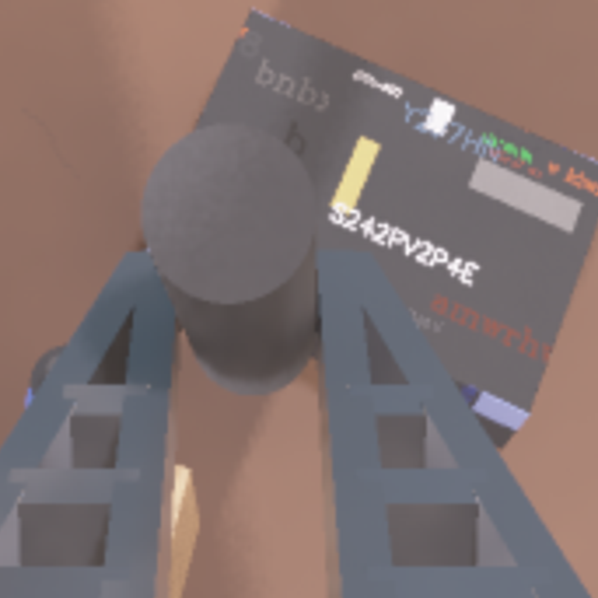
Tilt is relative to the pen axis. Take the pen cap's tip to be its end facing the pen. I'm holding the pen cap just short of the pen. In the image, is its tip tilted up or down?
Up
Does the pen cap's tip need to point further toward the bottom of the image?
Yes
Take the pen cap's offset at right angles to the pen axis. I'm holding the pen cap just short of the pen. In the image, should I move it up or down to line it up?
down
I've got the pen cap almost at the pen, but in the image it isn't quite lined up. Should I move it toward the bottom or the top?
bottom
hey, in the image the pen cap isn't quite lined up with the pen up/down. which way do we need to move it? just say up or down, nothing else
down
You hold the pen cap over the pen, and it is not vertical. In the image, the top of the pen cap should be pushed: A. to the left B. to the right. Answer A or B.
B
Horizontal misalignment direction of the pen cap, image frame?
right
